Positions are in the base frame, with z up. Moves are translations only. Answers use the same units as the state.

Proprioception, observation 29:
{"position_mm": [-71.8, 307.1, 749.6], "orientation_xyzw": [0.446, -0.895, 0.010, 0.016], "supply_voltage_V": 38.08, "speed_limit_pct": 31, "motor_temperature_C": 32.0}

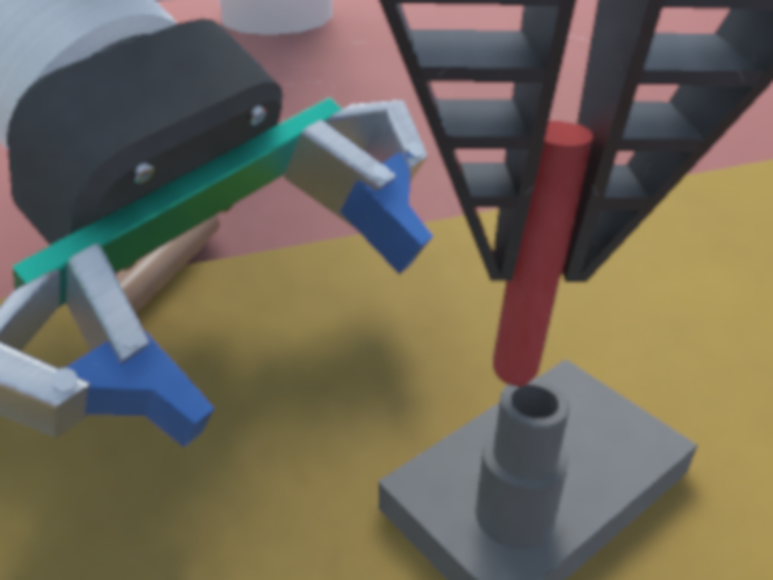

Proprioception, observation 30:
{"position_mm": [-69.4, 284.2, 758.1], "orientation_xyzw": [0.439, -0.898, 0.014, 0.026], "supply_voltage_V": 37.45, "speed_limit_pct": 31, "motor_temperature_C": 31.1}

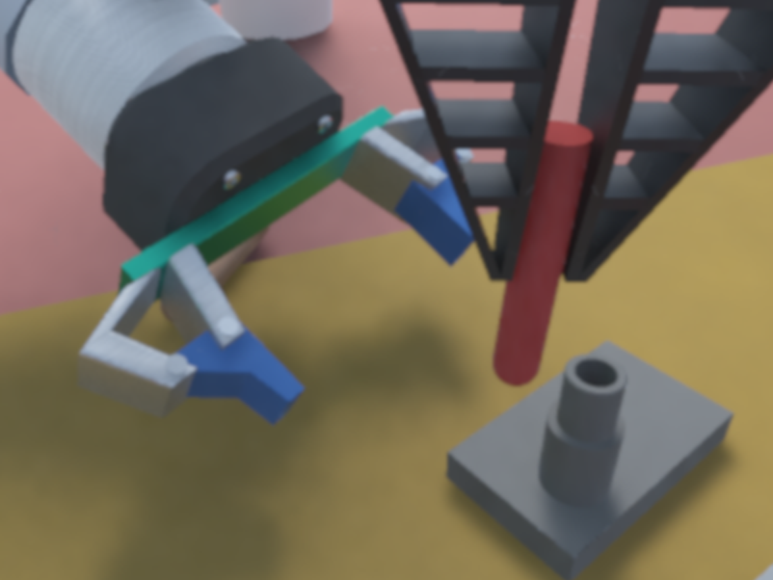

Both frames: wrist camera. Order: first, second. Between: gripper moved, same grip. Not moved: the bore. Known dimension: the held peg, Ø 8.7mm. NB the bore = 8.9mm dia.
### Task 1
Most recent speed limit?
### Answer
31%
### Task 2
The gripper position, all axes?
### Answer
[-69.4, 284.2, 758.1]
